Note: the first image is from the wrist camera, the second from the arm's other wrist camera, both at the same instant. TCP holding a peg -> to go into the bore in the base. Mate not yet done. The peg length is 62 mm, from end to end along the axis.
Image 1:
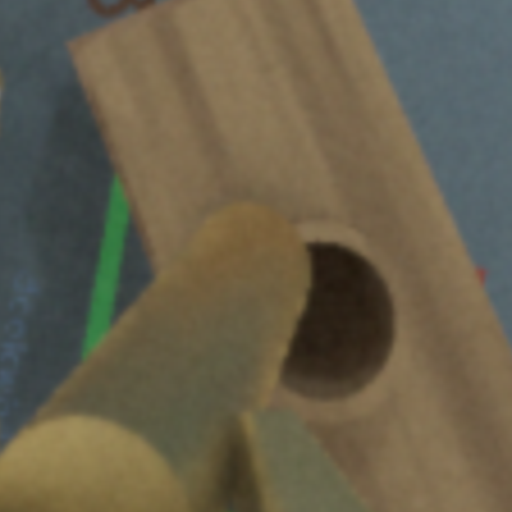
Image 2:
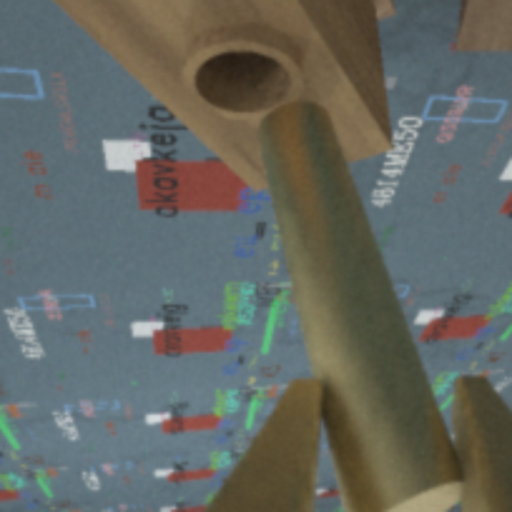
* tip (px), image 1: [250, 267]
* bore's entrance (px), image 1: [323, 319]
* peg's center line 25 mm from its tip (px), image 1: [207, 338]
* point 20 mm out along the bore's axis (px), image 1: [350, 362]
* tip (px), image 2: [294, 128]
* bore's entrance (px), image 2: [243, 83]
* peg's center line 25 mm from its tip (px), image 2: [327, 238]
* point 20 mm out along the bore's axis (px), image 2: [233, 174]
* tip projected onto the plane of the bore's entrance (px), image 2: [295, 103]
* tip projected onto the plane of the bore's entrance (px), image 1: [246, 259]

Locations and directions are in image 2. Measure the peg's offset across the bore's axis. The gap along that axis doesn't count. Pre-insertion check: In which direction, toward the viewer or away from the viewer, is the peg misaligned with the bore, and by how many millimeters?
Away from the viewer, 5.5 mm

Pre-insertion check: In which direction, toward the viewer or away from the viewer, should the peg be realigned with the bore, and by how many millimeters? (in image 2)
Toward the viewer, 5.5 mm

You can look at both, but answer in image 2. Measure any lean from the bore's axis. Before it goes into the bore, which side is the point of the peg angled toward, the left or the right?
It's angled toward the left.

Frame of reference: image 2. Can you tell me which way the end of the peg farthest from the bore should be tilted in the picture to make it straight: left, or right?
Left

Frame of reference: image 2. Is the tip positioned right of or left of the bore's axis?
right

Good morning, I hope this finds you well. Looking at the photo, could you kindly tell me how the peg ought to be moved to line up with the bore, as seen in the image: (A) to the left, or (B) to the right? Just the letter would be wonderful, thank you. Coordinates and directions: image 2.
A

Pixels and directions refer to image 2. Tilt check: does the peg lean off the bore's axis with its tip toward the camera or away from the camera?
away

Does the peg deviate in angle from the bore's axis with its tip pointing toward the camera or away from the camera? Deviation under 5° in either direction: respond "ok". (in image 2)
away

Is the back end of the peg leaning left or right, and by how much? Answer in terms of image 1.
Left, 13°
